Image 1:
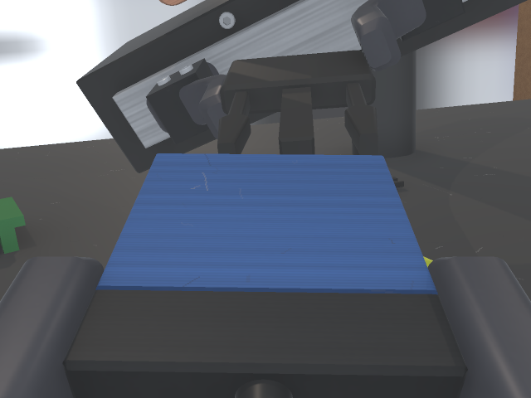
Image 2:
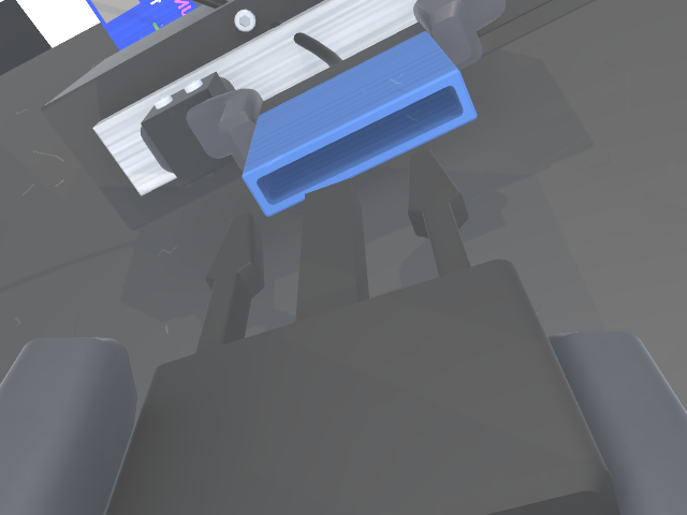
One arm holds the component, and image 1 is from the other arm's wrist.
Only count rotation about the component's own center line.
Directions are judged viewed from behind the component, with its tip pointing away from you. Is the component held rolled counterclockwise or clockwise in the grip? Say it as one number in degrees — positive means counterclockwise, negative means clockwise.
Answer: 21
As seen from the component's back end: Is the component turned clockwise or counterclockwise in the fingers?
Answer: Counterclockwise
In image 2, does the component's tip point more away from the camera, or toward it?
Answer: Away
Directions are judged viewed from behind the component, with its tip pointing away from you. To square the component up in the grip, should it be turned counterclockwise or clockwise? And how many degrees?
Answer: Clockwise, 21°
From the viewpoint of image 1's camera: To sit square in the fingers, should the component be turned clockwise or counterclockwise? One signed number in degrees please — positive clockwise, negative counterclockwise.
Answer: -21
